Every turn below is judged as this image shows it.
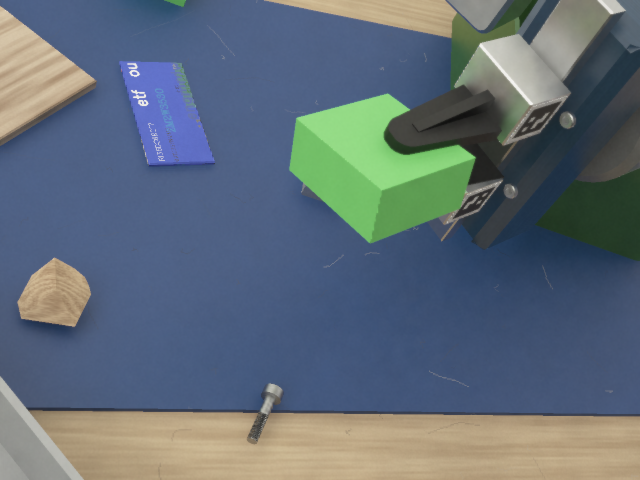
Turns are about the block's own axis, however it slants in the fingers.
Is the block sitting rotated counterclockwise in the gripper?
Yes
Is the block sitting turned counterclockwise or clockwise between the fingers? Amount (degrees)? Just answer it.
Counterclockwise, 18 deg
